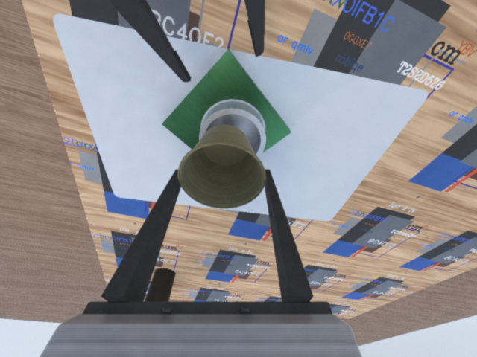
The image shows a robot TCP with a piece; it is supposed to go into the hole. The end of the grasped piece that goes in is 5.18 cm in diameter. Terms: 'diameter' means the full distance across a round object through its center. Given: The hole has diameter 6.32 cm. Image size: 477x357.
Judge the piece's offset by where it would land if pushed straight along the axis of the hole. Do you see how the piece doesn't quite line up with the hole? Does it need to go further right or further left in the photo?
It needs to go further right.
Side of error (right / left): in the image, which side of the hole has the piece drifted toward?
Left
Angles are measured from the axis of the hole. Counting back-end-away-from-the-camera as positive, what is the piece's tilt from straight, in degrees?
2.6 degrees
